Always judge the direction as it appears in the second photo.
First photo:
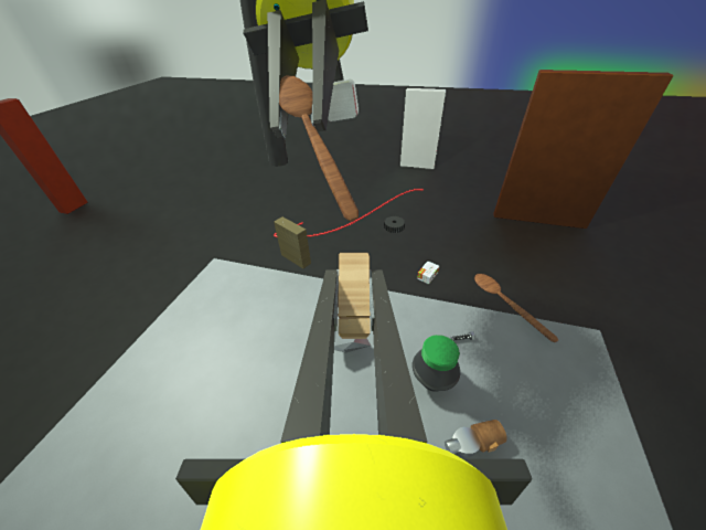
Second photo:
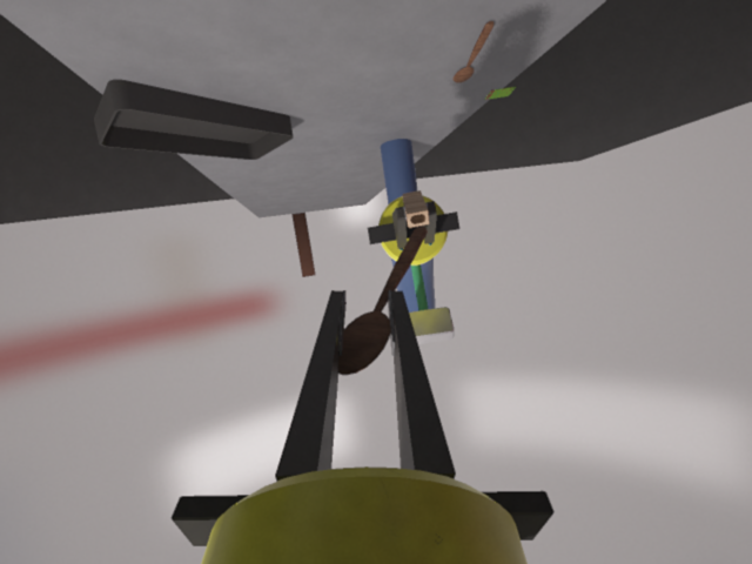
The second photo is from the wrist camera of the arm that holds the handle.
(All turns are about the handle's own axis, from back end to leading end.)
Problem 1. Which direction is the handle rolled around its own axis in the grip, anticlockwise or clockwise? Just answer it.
Anticlockwise

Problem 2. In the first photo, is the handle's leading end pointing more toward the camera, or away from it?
Toward
